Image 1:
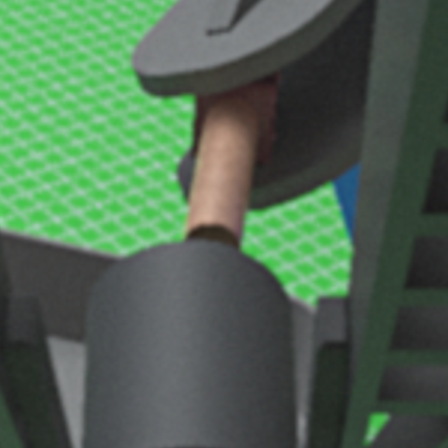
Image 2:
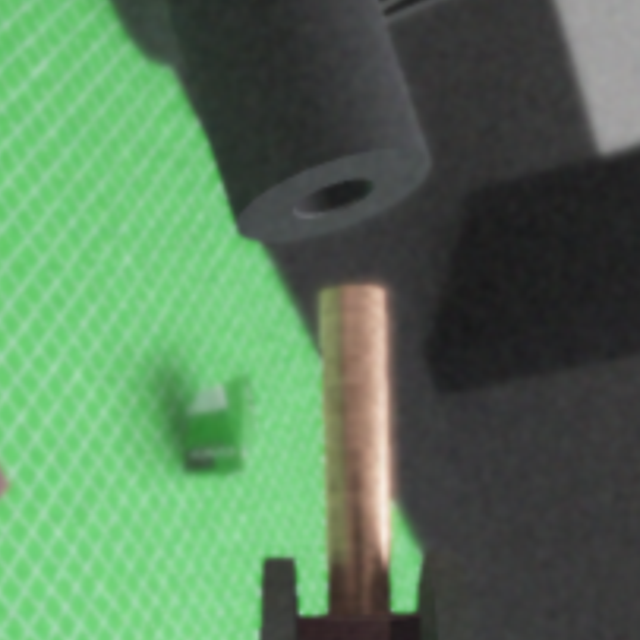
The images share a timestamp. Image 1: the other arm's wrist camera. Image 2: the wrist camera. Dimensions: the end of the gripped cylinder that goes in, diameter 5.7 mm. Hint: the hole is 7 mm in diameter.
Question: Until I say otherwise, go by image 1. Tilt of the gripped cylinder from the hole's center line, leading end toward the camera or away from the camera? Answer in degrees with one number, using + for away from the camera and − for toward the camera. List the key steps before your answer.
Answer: Leading end at (211, 250)
30 mm back along its center line: (233, 116)
If it were straight, that would be at (208, 41)
The difference has a component of 66.5 px away from the camera
At about 8.2 px/mm, that's 66.5 / 8.2 = 8.1 mm
Its back end leans asin(8.1 / 30) = 16° that way, so its leading end points toward the camera
Final answer: -16

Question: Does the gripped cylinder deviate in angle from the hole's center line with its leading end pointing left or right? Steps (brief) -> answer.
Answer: Leading end at (211, 250)
30 mm back along its center line: (233, 116)
If it were straight, that would be at (208, 41)
The difference has a component of 25.4 px right
At about 9.45 px/mm, that's 25.4 / 9.45 = 2.7 mm
Its back end leans asin(2.7 / 30) = 5° that way, so its leading end points left
Final answer: Left

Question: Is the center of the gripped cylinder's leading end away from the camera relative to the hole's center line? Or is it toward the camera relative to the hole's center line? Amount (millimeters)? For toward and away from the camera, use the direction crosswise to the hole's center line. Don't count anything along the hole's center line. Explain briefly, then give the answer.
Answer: Image 1: leading end at (211, 250), hole at (190, 318)
Image 2: leading end at (352, 293), hole at (333, 199)
Let g be the gap along the axis, d the offset away from image 1's camera, and s the offset to the right in image 1
s ≈ 2.0 mm
In image 1 it looks 6.1 mm out along the axis: 0.72 g - 0.69 d + 0.01 s = 6.1
In image 2 it looks 7.9 mm out along the axis: 0.95 g + 0.08 d - 0.3 s = 7.9
Solving: g = 8.9 mm, d = 0.5 mm
Final answer: Away, 0.5 mm

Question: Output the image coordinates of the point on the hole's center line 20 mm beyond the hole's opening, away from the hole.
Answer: (189, 164)

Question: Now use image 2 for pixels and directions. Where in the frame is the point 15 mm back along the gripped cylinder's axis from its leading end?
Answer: (356, 465)

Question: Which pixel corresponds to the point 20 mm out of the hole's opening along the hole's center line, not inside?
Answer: (402, 412)

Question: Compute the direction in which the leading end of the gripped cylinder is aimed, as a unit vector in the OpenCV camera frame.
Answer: [-0.02, -1.00, 0.03]

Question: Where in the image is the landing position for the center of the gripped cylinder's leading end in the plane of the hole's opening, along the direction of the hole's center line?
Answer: (320, 196)

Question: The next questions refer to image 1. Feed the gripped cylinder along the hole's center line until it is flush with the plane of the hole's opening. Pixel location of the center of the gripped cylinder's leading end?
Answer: (212, 322)

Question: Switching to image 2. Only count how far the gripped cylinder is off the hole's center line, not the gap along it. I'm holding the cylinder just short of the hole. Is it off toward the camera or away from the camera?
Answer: It's off toward the camera.

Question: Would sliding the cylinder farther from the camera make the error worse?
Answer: No
